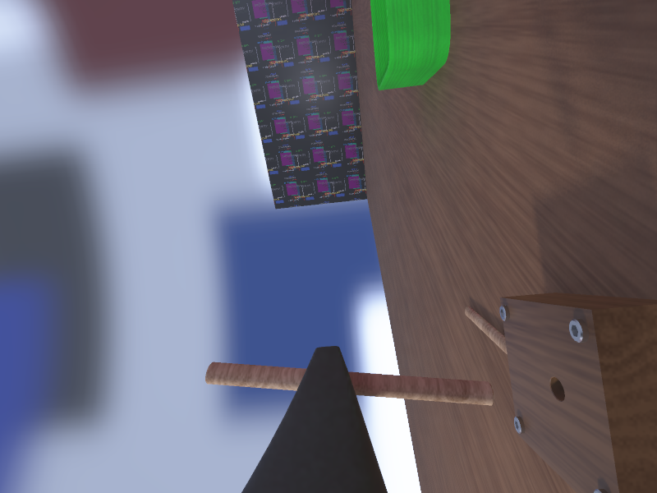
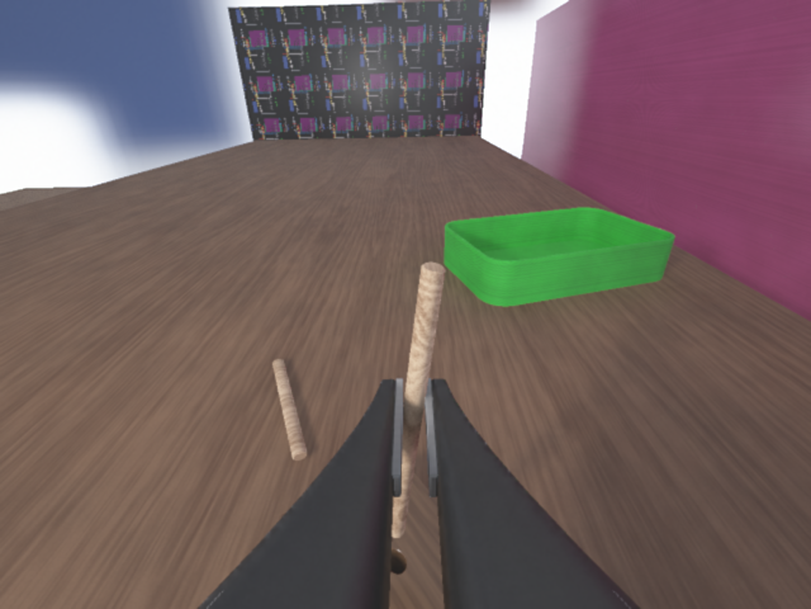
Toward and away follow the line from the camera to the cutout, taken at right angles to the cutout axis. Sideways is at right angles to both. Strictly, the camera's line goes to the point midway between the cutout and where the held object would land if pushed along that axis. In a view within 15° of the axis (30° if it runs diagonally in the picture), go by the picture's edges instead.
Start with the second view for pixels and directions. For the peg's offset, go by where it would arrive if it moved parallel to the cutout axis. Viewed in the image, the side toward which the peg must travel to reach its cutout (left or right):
Left
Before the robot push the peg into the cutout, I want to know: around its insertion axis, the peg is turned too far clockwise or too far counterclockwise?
Too far clockwise
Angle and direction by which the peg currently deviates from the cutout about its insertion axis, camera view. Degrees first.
34° clockwise
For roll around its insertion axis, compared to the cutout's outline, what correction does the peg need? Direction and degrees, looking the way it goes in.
Counterclockwise 34°
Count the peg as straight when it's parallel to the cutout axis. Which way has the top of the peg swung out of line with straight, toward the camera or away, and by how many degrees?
Away from the camera, 4°
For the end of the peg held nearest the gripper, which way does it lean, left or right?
right
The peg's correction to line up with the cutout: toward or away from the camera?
Away
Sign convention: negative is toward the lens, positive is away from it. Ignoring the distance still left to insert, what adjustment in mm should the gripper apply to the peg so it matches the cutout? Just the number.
1
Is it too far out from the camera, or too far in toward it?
Too far in toward the camera, 1 mm.
